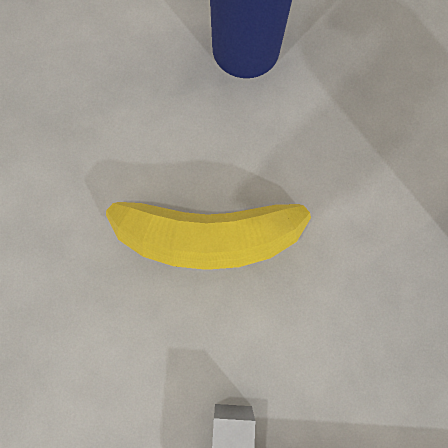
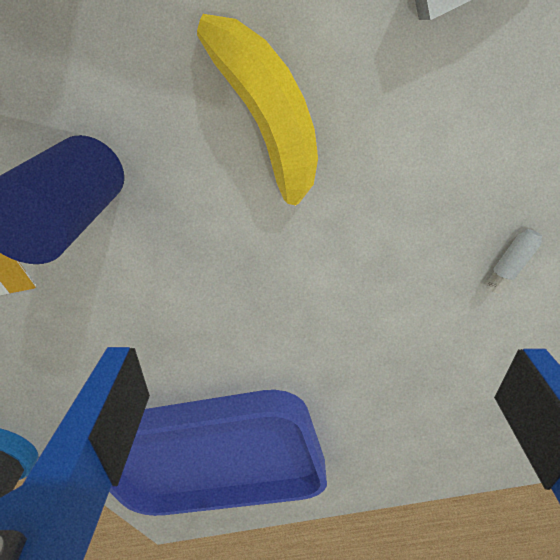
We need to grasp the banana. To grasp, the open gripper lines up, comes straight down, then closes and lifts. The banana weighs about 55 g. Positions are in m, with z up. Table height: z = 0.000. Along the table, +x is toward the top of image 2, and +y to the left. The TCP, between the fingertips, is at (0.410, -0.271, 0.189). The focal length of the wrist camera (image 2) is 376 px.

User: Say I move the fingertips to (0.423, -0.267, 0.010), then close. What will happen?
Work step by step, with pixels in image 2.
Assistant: Open fingertips: (219, 135) and (366, 135)
Their height above the table: 0.010 m
Way in: clear.
The fingers overlap it by 0.017 m from their tips.
Width at the pads: 0.036 m
Once gripped, the pads press on it about 5° from head-on.
Weight: about 55 g
Center of mass: (273, 114), 0.015 m horizontally from the middle of where it's gripped
The pads can hold that.
Answer: It's held firmly, and lifts cleanly.

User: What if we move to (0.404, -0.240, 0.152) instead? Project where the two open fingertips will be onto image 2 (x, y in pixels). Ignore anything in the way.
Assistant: (90, 298) and (356, 299)

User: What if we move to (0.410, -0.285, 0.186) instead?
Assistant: (198, 365) and (553, 366)

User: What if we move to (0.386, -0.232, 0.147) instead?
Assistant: (87, 327) and (326, 328)

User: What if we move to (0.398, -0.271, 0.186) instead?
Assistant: (156, 393) and (483, 394)

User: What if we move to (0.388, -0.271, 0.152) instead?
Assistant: (186, 334) and (435, 335)

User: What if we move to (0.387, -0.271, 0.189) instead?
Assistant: (159, 427) and (476, 429)
